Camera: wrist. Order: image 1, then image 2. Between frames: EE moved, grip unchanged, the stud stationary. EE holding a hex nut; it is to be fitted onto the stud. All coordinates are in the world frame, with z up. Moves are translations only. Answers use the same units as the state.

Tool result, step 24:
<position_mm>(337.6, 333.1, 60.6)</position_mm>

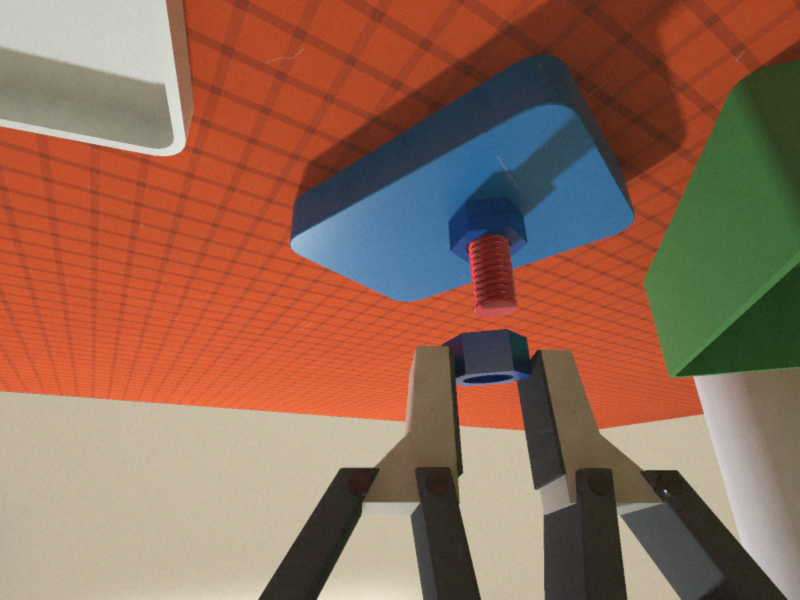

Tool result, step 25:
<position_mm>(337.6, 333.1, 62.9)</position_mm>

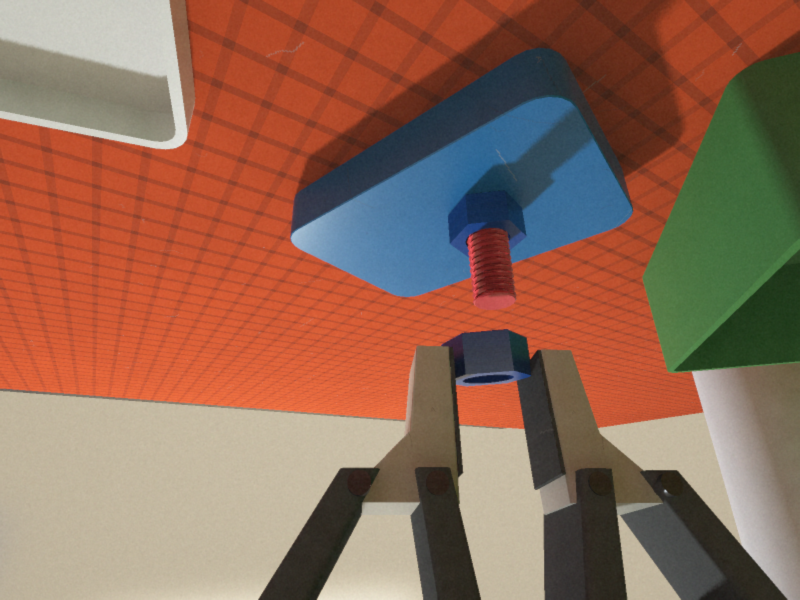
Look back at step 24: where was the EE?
(337.6, 333.1, 60.6)
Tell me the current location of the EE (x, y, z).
(337.6, 333.1, 62.9)
